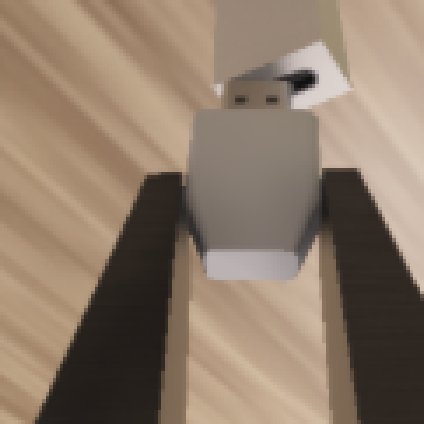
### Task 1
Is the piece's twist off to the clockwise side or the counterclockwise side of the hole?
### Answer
clockwise

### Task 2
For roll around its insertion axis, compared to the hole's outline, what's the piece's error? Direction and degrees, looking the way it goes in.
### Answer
Clockwise 27°

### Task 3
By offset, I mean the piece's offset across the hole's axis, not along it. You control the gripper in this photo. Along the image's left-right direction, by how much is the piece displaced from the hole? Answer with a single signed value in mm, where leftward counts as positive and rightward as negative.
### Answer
+3 mm

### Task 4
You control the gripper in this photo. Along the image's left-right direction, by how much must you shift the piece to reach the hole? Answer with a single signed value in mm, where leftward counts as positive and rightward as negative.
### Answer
-3 mm

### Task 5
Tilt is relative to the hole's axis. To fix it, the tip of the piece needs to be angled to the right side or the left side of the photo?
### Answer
It needs to be angled to the left side.

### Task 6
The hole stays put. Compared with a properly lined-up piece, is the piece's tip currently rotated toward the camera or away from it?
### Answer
The tip is rotated 5° toward the camera.

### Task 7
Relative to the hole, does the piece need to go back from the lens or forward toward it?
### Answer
Back from the lens, 1 mm.

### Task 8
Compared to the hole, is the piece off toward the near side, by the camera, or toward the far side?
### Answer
Toward the near side, 1 mm.

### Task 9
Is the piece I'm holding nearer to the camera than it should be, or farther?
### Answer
It's nearer than it should be.
